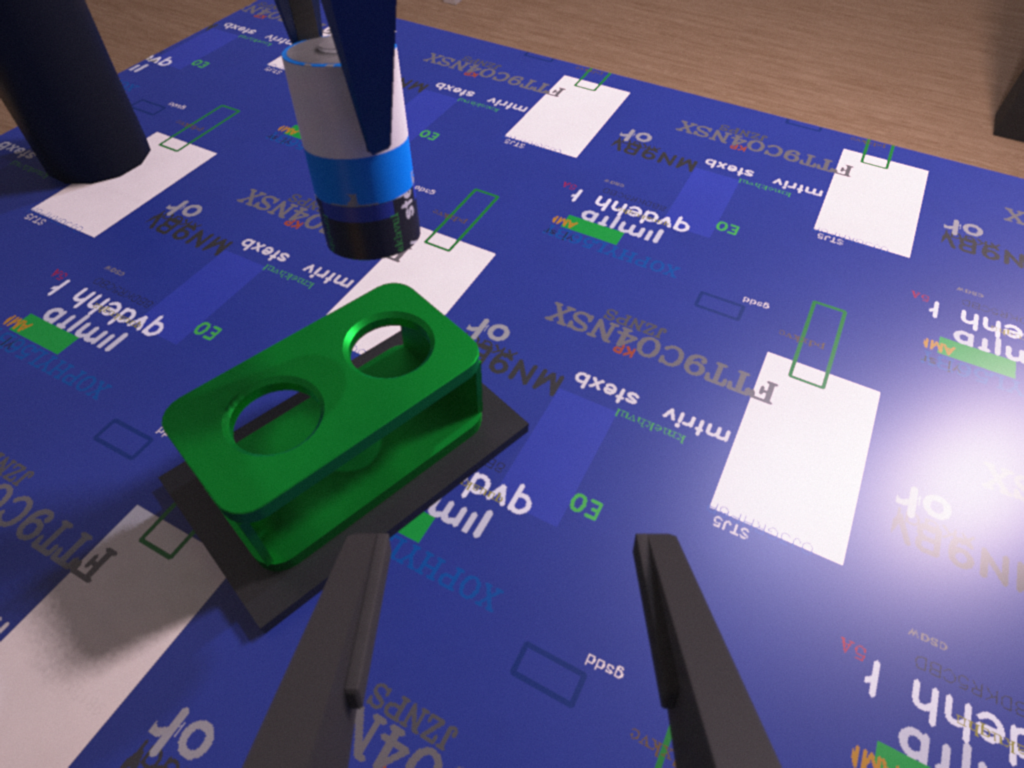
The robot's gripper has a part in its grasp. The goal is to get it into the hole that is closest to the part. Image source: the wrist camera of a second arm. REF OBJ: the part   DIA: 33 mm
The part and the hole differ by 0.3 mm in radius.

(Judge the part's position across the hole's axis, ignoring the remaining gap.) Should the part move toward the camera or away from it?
toward
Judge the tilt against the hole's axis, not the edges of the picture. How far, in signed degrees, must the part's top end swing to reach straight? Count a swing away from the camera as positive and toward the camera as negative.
-10°
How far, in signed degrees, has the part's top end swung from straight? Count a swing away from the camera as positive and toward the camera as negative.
+10°
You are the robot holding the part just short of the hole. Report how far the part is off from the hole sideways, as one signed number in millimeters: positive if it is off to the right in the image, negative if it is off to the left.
+2.1 mm
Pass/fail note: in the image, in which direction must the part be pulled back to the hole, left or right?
Left
